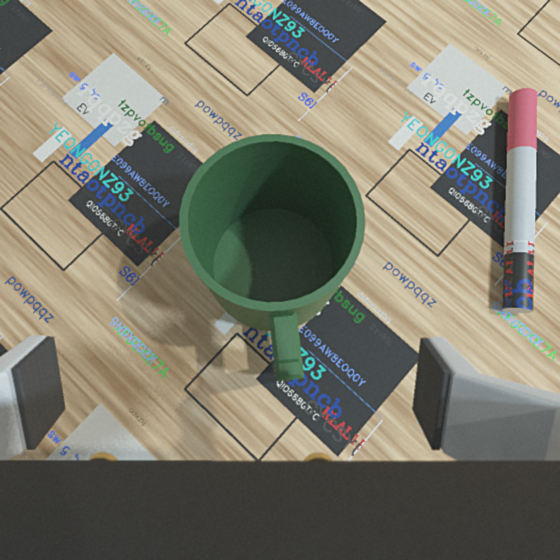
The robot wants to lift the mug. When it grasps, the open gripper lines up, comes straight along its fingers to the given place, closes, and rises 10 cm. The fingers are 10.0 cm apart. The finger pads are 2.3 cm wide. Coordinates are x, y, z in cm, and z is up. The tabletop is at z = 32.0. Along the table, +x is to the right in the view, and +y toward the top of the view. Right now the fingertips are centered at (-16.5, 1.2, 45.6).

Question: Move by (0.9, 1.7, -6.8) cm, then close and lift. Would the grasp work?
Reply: Yes

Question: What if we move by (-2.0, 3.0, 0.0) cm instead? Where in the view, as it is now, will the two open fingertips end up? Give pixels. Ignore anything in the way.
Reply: (3, 268) and (342, 270)

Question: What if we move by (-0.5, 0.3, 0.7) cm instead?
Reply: (30, 361) and (404, 362)

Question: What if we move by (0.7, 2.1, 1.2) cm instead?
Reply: (73, 290) and (449, 292)
